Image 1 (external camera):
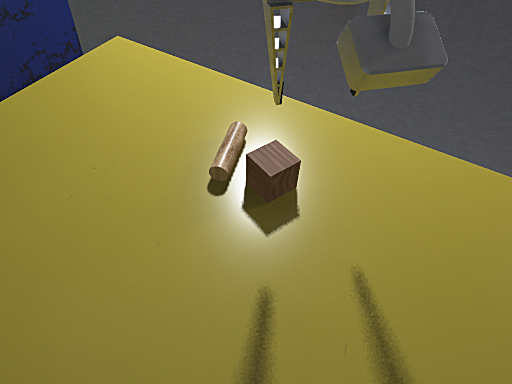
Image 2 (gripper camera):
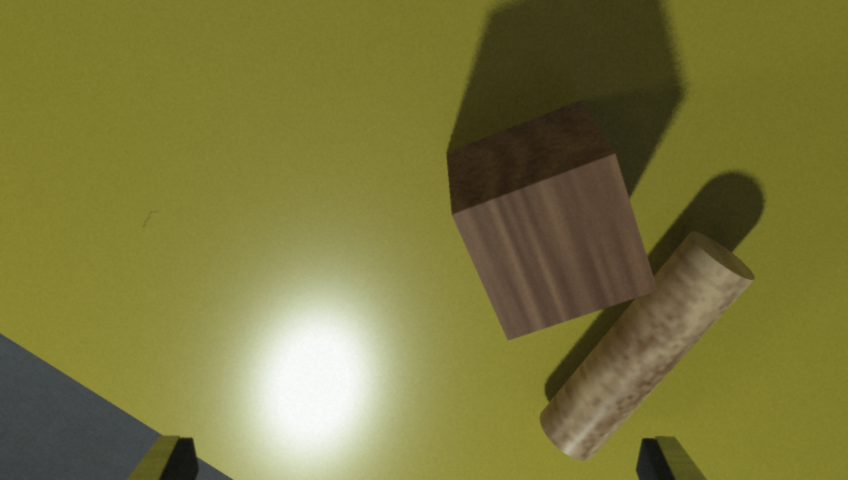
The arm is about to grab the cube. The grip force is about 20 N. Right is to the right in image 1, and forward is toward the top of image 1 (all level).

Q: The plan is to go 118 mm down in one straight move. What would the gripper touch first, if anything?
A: The cube
